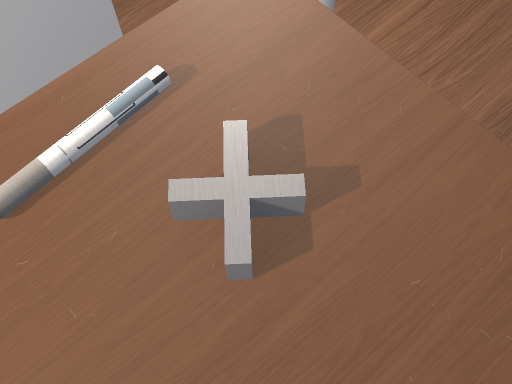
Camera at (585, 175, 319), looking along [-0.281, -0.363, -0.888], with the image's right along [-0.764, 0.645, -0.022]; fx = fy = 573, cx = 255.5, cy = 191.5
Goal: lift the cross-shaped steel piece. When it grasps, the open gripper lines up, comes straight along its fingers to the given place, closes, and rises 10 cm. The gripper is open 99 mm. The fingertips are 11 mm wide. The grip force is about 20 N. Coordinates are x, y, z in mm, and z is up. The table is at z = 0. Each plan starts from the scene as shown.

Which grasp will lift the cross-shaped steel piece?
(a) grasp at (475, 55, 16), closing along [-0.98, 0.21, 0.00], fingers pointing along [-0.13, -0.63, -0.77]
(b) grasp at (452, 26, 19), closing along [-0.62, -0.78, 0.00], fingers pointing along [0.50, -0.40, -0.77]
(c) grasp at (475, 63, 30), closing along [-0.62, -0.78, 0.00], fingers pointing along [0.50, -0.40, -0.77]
(a)

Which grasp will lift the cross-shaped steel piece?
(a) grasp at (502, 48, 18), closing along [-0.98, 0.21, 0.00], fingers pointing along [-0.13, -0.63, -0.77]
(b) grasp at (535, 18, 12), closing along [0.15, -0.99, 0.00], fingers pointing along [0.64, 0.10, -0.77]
(a)

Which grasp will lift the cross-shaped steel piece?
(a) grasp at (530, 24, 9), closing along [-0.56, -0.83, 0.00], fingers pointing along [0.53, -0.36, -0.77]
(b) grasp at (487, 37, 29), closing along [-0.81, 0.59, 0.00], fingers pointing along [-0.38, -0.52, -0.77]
(a)

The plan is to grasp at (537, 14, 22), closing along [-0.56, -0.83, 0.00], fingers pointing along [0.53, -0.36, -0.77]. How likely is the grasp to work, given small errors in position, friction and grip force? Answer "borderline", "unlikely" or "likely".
borderline

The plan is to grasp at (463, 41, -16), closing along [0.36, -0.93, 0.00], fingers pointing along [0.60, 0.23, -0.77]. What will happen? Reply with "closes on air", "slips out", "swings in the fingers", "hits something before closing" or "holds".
hits something before closing
